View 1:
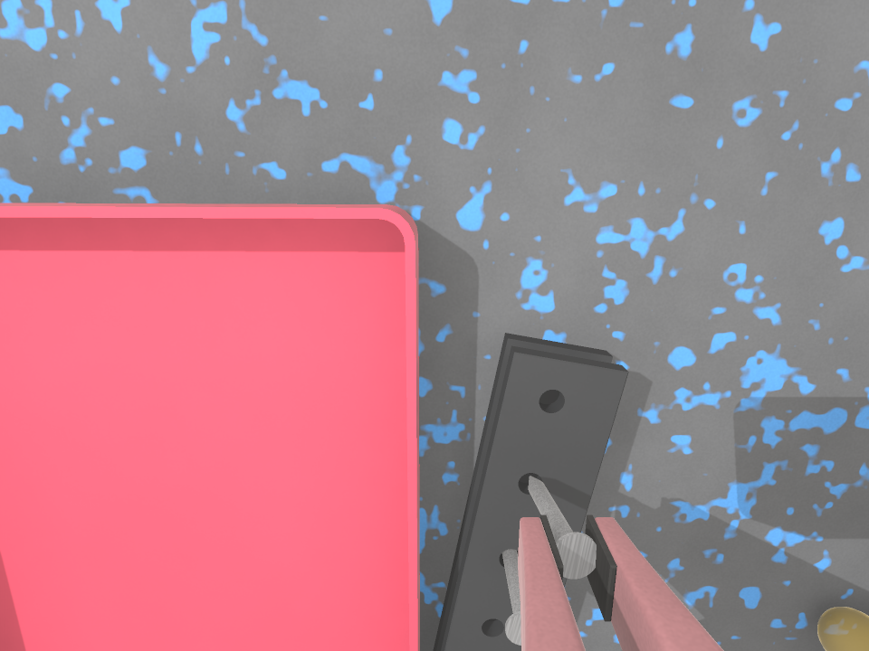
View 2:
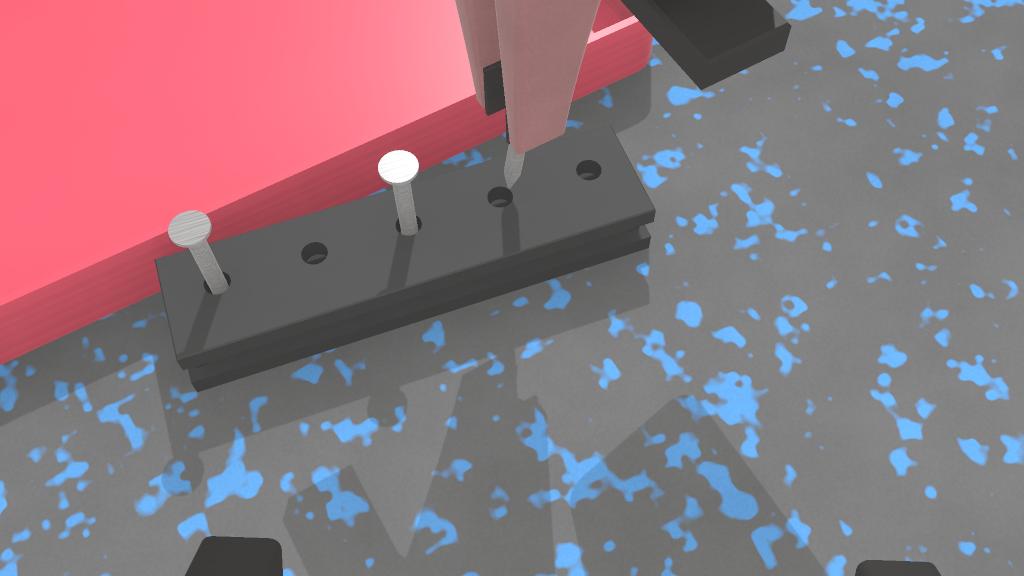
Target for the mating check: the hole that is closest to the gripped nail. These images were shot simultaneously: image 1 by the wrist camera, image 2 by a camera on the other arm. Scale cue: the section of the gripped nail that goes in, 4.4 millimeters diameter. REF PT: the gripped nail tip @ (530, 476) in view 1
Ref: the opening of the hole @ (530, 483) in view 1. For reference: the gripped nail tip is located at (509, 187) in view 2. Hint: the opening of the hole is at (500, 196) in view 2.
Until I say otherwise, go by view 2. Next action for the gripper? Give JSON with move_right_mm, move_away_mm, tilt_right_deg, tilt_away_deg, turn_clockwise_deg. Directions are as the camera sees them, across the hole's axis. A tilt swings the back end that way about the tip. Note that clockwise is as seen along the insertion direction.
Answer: {"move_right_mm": -2.5, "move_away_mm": -1.8, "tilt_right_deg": -8, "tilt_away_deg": 0, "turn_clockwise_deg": 0}
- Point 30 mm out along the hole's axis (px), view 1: (554, 559)
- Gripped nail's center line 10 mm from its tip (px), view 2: (513, 164)
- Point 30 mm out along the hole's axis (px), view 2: (497, 123)
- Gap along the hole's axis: 1.4 mm
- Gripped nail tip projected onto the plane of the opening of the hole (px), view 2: (509, 191)
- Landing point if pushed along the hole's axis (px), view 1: (529, 474)
